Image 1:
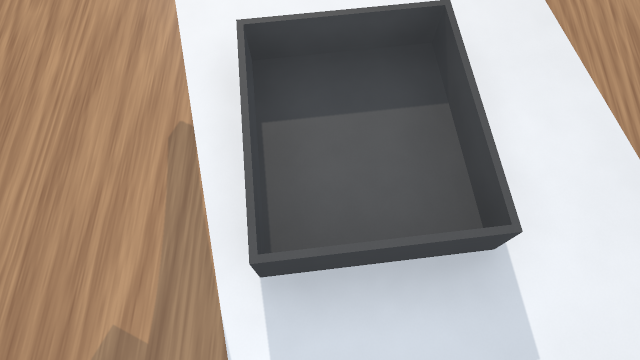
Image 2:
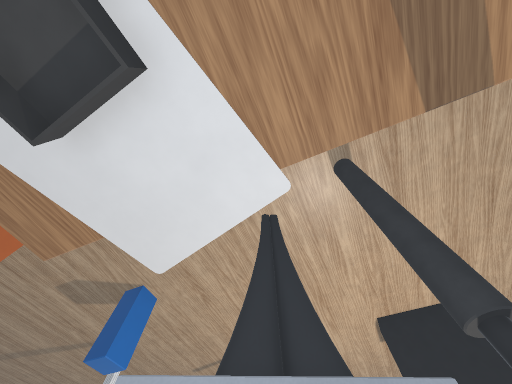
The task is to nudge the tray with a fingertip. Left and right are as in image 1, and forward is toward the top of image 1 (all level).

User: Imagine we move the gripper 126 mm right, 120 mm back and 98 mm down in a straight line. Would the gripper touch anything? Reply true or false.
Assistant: true
